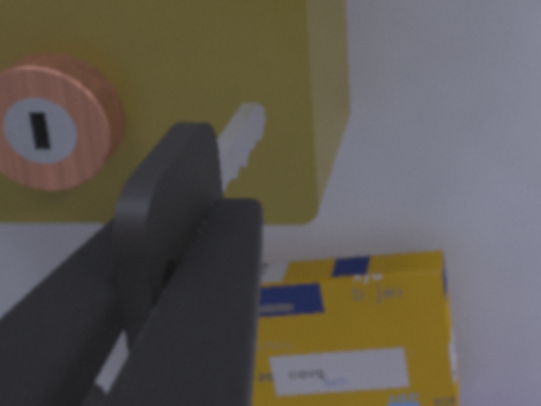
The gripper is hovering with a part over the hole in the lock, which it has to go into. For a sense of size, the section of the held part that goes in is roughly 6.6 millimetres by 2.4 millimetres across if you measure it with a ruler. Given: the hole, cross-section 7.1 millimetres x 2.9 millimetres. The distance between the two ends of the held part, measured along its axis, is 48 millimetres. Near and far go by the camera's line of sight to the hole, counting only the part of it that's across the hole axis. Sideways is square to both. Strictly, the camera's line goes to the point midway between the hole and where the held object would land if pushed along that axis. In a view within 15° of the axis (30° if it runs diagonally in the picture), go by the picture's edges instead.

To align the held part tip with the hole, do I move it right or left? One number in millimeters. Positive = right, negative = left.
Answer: -25.0

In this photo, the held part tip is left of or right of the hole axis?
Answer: right

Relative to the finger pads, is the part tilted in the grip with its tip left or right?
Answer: right

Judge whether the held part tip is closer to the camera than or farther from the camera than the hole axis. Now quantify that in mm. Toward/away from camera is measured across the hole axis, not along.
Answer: closer, 32.1 mm

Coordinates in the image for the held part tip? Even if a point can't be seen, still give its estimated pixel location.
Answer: [257, 113]

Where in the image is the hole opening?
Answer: [40, 131]

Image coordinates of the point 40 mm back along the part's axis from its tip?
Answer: [163, 263]

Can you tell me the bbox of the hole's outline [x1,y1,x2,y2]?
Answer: [28, 112, 51, 149]

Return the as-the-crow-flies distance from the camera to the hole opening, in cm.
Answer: 16.1 cm

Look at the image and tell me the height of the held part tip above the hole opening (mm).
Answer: 7.3 mm

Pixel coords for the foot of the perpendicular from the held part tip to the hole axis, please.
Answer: [17, 151]

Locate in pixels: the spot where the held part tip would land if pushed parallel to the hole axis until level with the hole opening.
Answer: [268, 95]

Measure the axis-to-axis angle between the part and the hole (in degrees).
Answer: 1°
